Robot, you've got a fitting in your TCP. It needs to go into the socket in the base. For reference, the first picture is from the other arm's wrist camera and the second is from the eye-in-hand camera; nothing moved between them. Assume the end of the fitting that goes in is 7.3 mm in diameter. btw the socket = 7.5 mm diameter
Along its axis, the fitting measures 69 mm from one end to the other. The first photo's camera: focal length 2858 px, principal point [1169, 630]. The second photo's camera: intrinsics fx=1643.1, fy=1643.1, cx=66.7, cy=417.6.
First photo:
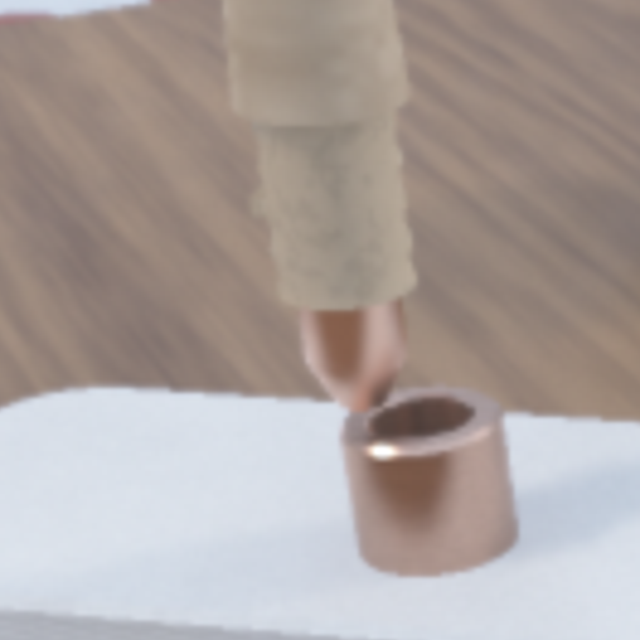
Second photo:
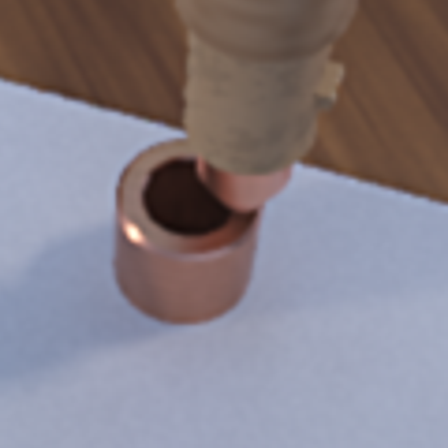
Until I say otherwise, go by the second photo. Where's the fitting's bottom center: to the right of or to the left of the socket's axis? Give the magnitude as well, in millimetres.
right, 4.0 mm
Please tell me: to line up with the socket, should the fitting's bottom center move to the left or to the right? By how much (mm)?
left, 4.0 mm
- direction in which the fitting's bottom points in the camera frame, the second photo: [0.03, 0.46, 0.89]
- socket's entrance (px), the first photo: [420, 416]
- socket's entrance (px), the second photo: [190, 195]
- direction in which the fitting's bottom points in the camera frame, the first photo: [-0.01, 0.88, 0.47]
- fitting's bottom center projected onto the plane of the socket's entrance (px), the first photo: [365, 417]
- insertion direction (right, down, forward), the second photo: [0.00, 0.46, 0.89]
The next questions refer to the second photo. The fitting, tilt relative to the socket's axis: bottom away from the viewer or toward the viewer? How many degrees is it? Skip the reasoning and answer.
0 degrees
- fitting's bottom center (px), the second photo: [242, 193]
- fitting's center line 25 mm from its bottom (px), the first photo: [317, 69]
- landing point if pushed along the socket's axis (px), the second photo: [240, 202]
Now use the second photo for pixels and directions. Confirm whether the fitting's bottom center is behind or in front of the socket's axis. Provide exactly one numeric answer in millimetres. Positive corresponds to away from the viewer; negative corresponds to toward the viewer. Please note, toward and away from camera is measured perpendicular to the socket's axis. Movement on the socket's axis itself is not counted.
-0.1
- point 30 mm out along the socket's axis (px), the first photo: [358, 14]
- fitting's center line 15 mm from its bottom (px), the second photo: [256, 69]
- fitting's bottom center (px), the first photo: [363, 402]
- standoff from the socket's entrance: 1.2 mm
